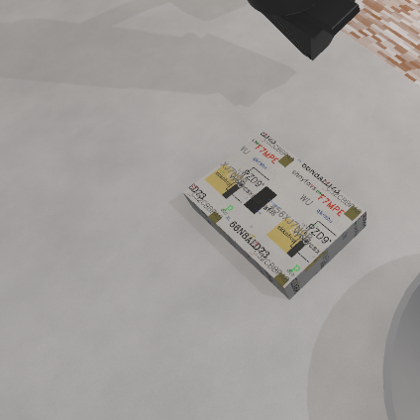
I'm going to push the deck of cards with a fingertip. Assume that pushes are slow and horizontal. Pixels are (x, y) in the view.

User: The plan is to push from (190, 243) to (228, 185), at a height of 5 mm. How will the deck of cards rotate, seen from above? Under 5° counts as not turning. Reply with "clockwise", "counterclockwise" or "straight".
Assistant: clockwise
